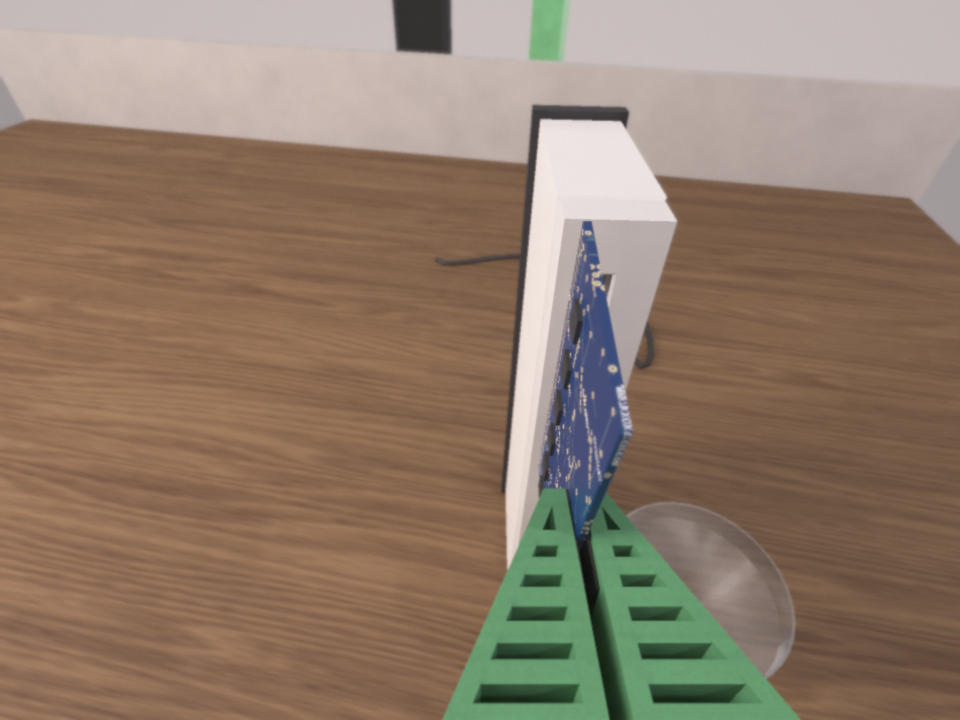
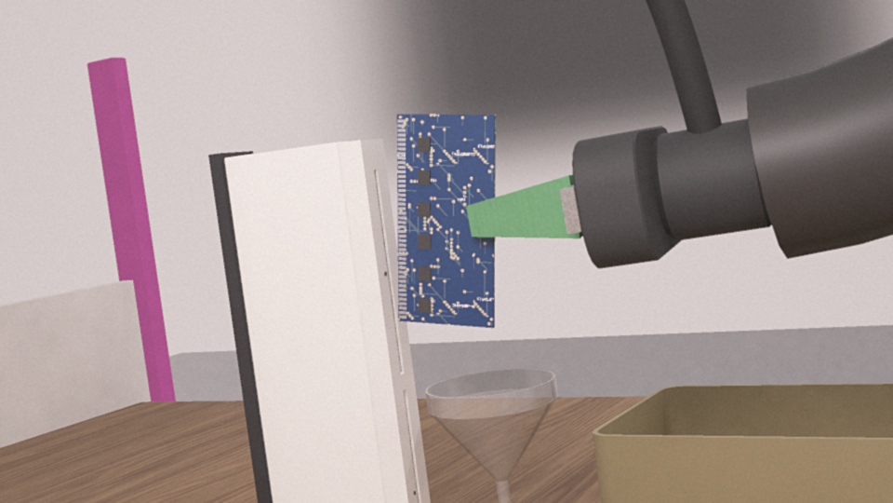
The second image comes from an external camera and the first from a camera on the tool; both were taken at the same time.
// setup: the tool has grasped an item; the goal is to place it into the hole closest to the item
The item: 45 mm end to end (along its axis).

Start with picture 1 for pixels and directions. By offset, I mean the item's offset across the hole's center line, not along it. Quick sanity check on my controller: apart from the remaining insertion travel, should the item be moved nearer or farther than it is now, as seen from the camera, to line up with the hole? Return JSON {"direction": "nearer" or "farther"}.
{"direction": "farther"}
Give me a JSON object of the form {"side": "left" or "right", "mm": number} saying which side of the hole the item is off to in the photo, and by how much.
{"side": "left", "mm": 5}
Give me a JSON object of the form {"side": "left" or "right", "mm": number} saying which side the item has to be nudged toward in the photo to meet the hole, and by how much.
{"side": "right", "mm": 5}
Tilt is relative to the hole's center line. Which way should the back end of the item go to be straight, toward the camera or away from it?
Toward the camera, by 8°.
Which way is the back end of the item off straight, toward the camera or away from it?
Away from the camera, by 8°.
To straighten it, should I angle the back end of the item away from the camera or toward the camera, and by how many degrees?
Toward the camera, 8 degrees
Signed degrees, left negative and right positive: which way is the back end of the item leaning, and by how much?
-2°
